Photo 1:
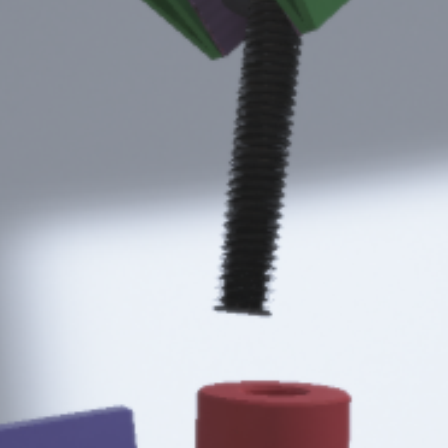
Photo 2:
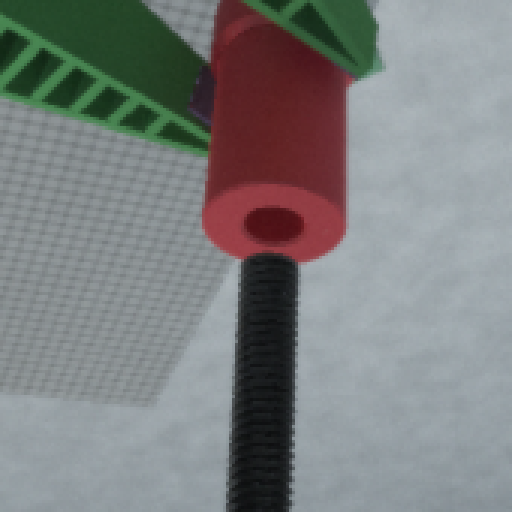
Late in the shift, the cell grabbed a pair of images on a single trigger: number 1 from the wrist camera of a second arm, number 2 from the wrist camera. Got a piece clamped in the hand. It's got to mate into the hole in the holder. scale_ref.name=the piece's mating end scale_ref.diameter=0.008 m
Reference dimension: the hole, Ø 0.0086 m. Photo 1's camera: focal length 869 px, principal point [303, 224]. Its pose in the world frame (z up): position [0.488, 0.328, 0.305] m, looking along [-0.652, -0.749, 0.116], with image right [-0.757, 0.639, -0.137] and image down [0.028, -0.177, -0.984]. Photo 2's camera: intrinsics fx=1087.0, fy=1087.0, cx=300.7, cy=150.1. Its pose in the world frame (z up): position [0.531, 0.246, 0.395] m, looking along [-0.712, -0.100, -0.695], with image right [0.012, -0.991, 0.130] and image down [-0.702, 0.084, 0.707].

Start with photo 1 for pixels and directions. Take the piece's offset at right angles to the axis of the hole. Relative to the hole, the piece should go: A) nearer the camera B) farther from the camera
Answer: B
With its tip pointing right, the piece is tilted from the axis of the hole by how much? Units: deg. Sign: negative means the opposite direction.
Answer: -4
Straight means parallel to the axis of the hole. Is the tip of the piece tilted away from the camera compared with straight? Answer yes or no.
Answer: no
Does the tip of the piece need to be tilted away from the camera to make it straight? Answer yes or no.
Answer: yes
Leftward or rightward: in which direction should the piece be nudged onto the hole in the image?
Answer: Rightward
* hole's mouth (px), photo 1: [274, 390]
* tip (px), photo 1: [242, 313]
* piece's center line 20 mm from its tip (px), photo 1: [259, 161]
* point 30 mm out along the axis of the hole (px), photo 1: [282, 164]
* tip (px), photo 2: [270, 265]
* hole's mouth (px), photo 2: [274, 227]
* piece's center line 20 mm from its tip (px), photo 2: [263, 415]
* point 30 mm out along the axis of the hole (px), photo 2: [262, 428]
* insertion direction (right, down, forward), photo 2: [0.03, -0.77, 0.64]
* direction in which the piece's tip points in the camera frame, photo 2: [0.02, -0.83, 0.56]
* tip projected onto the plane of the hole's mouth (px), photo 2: [273, 202]
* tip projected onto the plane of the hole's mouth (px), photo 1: [239, 393]
